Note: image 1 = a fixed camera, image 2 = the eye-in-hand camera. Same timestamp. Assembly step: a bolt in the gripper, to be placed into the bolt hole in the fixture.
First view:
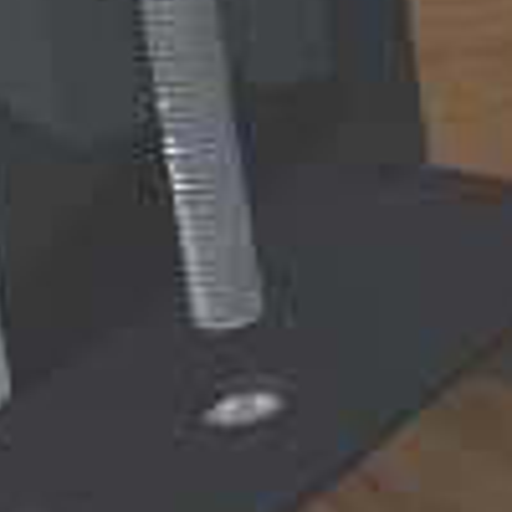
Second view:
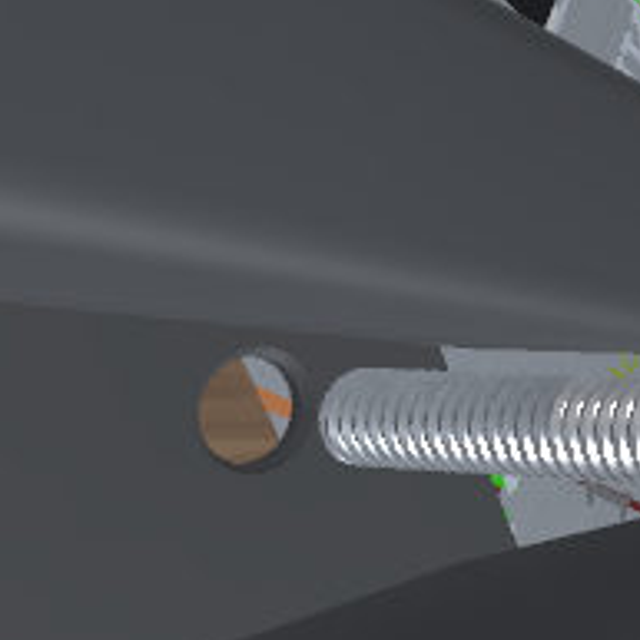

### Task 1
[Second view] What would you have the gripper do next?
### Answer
It's lined up and straight, so slide it straight in.
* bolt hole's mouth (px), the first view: (241, 399)
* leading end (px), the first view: (228, 314)
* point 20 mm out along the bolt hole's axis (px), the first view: (216, 240)
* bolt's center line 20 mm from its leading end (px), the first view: (202, 150)
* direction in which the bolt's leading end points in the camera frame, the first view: [0.08, 0.94, 0.34]
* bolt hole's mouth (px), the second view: (258, 410)
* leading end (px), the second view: (359, 416)
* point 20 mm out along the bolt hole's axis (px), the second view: (447, 421)
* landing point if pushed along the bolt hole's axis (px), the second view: (259, 410)
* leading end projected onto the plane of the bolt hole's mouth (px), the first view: (242, 400)
